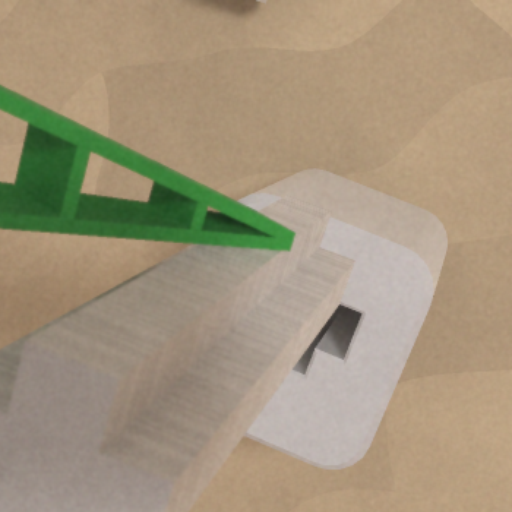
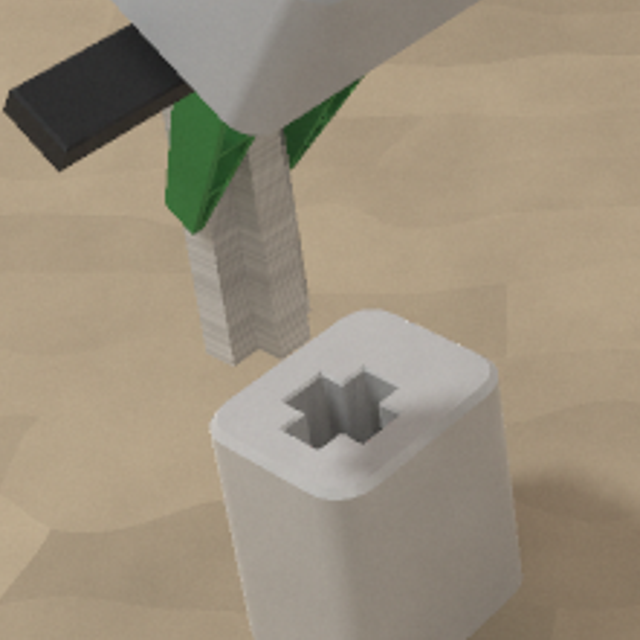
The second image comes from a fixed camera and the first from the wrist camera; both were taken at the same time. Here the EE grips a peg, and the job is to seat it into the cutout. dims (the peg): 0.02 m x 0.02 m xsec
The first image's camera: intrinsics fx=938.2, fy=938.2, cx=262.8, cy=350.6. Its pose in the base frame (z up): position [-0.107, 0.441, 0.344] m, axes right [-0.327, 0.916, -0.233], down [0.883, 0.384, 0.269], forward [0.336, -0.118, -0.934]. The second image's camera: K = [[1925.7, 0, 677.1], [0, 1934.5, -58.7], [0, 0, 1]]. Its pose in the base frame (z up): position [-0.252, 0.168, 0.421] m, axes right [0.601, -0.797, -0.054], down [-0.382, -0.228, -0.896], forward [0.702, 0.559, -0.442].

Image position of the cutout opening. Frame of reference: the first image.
[299, 315]

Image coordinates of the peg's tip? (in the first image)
[290, 260]

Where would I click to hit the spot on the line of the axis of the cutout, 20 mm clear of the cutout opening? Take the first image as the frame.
[277, 341]

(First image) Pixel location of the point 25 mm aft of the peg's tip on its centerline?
[251, 294]

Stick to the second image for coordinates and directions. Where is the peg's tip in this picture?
[259, 331]

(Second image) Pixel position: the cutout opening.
[341, 406]

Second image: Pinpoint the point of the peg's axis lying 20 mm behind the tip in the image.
[244, 244]

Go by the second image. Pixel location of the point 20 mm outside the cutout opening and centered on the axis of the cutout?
[328, 327]

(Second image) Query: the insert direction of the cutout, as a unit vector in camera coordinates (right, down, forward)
[0.05, 0.90, 0.44]

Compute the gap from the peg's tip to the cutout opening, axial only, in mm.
31.0

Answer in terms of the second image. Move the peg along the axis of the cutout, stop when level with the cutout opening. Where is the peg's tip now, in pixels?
[282, 458]

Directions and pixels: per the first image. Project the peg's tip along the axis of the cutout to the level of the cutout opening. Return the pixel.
[323, 232]

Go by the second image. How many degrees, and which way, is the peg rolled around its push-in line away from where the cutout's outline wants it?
2° counterclockwise.

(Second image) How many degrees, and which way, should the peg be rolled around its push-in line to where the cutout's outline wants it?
2° clockwise.

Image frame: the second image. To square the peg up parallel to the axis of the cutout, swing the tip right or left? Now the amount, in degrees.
1 deg right

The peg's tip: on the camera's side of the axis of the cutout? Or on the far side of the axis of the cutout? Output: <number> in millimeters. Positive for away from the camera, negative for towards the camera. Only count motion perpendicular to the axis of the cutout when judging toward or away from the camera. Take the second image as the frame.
-11.8

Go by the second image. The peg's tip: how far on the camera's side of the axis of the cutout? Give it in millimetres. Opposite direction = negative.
11.8

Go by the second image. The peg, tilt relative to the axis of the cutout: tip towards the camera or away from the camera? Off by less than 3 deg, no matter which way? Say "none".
none

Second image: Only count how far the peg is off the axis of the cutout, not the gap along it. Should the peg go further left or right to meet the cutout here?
right
